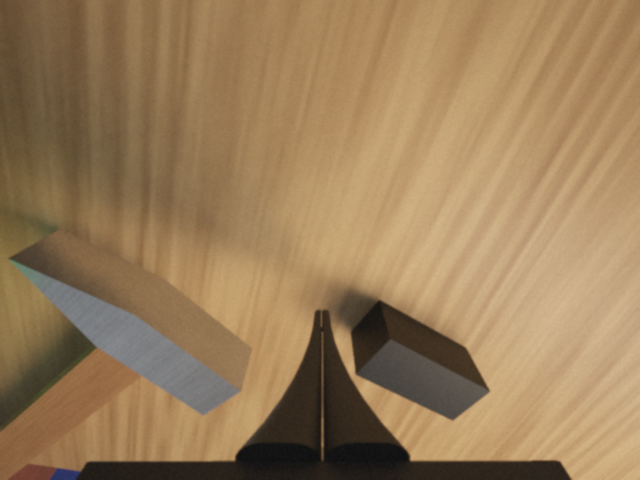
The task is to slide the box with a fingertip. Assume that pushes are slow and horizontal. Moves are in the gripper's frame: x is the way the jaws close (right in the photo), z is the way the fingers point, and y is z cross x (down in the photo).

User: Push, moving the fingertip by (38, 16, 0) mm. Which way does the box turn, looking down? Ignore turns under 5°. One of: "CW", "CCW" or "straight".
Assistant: CW

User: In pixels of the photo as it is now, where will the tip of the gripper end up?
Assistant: (402, 339)

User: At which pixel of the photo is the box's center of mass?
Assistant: (416, 359)

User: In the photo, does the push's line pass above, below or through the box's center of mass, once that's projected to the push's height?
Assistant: Above it
